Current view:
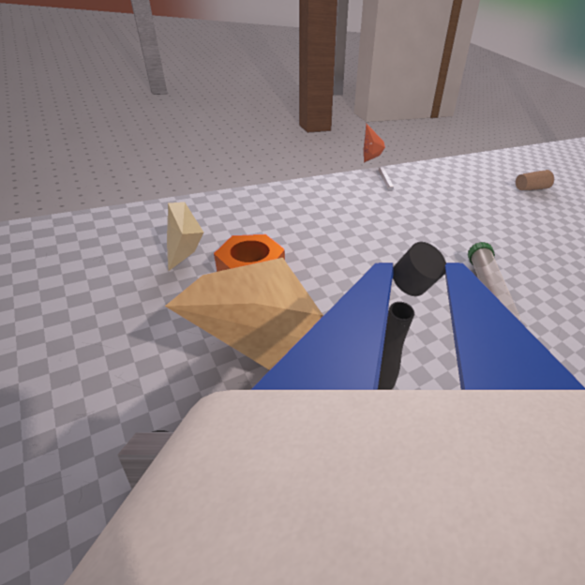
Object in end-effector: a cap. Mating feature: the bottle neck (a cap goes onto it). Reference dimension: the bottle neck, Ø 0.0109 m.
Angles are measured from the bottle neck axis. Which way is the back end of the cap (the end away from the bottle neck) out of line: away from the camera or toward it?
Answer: Toward it

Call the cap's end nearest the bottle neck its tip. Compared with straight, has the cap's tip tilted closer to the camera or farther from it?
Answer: Farther from the camera.

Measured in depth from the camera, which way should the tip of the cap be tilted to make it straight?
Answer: Toward the camera

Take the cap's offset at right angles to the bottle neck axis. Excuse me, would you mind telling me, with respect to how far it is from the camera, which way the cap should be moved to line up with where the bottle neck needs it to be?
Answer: Nearer the camera

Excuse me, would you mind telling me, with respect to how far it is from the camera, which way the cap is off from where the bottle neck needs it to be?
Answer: Too far from the camera

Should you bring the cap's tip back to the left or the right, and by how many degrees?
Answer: The right, 17.6°

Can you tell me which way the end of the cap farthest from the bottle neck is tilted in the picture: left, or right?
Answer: Right

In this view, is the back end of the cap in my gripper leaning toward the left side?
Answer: No
